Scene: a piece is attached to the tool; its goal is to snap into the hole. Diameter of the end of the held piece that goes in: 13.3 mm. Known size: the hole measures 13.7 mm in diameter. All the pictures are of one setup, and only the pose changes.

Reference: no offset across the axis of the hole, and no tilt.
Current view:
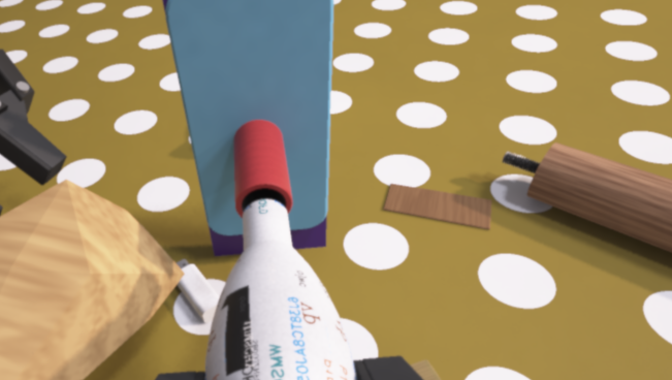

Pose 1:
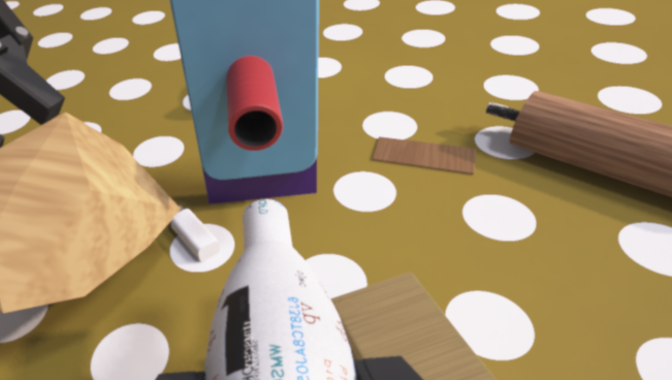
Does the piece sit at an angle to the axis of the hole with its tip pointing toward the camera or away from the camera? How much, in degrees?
0°
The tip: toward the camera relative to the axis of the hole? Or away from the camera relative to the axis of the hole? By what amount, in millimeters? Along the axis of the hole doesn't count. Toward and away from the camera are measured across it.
13.1 mm away
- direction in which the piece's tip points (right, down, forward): [-0.02, -0.68, 0.74]

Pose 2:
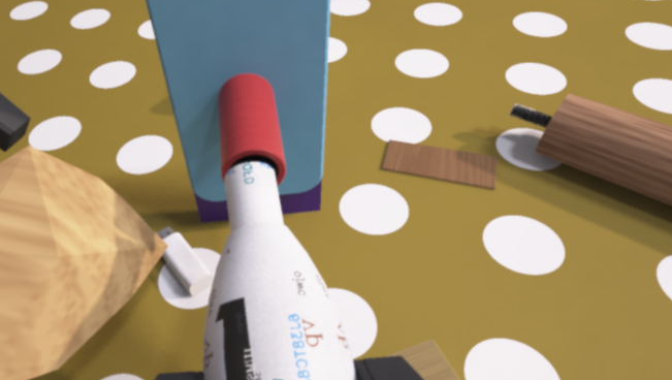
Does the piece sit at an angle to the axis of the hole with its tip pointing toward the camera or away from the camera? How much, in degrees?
15° toward
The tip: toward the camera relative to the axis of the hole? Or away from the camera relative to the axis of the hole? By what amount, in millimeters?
1.4 mm toward
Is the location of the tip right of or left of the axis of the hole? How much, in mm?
1.3 mm left
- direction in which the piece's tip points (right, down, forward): [-0.12, -0.89, 0.44]

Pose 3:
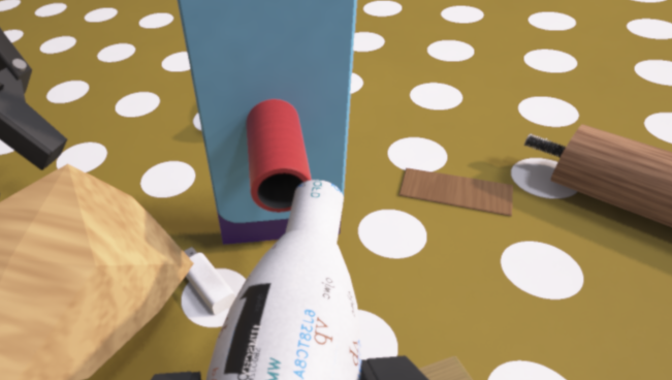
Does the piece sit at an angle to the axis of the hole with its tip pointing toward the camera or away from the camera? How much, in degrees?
6° toward
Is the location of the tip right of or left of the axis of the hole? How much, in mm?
10.1 mm right
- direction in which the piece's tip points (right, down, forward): [0.24, -0.79, 0.57]

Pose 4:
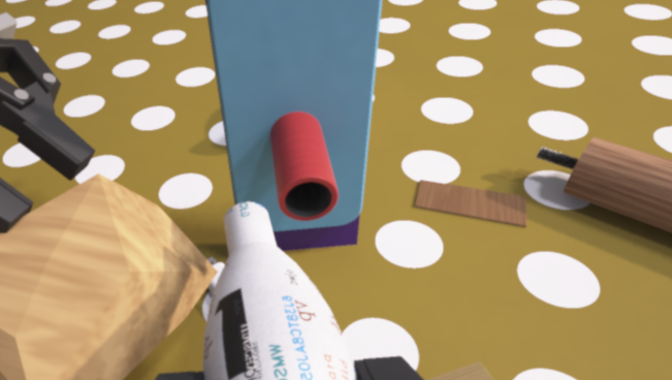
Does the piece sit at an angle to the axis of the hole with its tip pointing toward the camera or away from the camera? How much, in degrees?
0°
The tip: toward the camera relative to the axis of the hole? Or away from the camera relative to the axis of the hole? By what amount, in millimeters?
3.5 mm away
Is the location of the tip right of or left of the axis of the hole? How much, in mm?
18.8 mm left
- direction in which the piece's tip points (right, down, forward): [-0.13, -0.66, 0.74]

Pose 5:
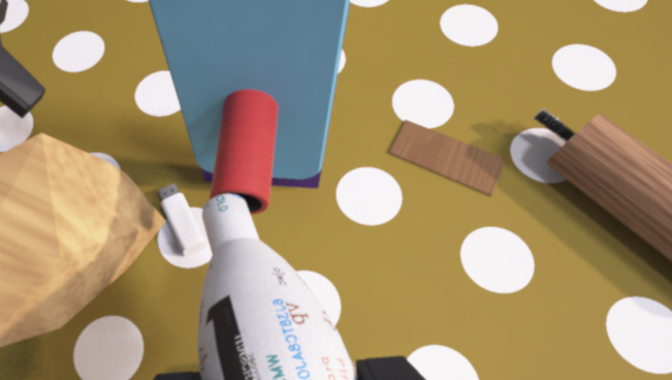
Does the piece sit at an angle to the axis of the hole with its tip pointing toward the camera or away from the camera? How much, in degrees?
21° away
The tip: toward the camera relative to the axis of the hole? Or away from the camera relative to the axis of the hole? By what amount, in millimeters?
0.7 mm toward
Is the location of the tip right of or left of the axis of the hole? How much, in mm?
4.2 mm left
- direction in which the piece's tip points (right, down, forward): [-0.24, -0.71, 0.66]

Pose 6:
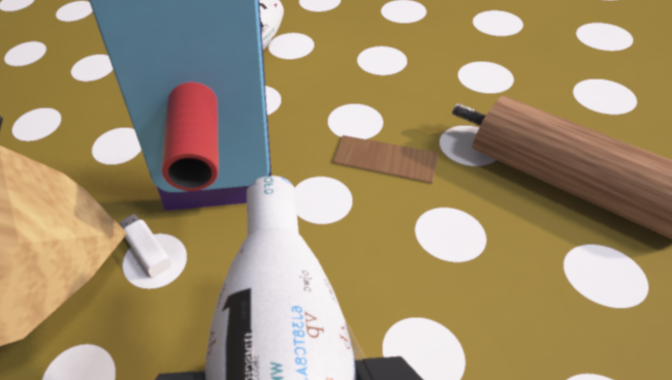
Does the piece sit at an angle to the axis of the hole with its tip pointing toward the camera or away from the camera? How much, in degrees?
3° toward
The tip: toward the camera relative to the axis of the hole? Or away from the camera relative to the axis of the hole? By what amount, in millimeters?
7.5 mm toward
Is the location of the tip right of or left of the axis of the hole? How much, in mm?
23.5 mm right
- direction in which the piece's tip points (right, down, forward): [0.00, -0.81, 0.58]

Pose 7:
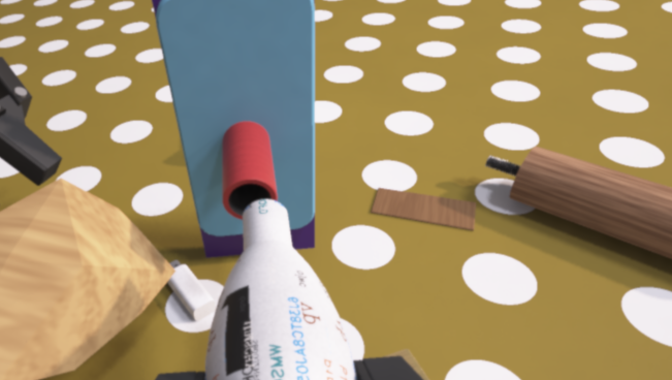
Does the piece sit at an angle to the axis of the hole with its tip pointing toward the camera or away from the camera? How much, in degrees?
2° toward
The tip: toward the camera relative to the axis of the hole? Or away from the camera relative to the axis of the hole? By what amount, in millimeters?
2.4 mm toward
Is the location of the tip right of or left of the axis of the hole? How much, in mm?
4.2 mm right
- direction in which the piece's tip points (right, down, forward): [-0.02, -0.68, 0.74]
